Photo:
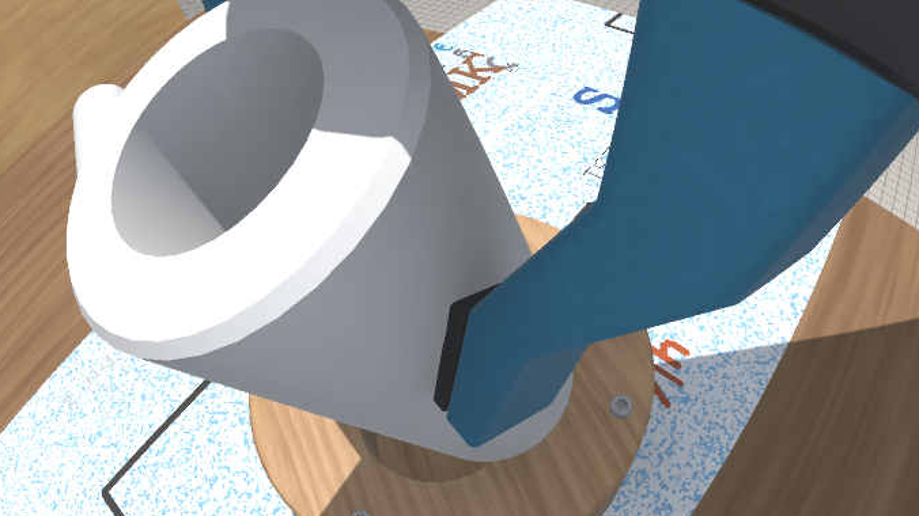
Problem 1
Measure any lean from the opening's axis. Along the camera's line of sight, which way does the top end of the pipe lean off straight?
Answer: Toward the camera

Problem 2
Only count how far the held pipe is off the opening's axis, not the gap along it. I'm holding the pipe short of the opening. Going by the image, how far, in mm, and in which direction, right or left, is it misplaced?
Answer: 12.9 mm, right

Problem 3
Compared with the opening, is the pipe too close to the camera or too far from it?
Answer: Too close

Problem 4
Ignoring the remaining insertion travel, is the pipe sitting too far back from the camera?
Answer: No.

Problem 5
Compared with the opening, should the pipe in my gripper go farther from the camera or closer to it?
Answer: It should go farther from the camera.

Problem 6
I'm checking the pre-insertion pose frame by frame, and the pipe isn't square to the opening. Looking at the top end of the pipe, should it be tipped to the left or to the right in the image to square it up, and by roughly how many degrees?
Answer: To the right, about 13°
